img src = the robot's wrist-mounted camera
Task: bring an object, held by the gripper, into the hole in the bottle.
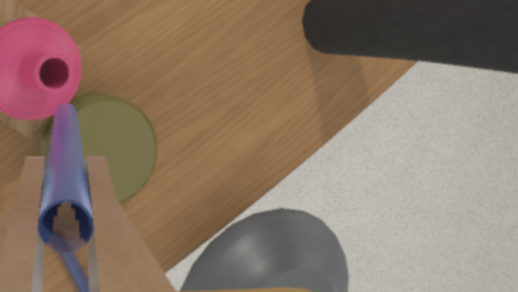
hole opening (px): [54, 73]
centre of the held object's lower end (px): [65, 113]
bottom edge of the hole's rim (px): [54, 88]
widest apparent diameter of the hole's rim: 31 px
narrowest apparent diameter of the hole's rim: 30 px
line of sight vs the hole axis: 13.5°

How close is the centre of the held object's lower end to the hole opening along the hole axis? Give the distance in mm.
Hard to tell when looking along the axis: probably 0 to 19 mm. A look from the side would settle it.
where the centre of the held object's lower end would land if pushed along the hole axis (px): [63, 112]

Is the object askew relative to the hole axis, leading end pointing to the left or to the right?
right

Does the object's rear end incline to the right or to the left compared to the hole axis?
left

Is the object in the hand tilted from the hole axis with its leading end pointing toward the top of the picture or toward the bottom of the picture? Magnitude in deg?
up, 0.2°

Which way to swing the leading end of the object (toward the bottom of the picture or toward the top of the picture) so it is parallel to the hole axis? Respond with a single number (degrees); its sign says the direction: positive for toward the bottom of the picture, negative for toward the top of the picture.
0.2

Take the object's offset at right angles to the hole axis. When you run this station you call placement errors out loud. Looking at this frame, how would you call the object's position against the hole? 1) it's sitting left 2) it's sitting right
2

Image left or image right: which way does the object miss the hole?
Image right

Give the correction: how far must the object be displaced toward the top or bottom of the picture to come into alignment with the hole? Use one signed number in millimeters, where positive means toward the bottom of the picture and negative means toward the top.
-14.9 mm
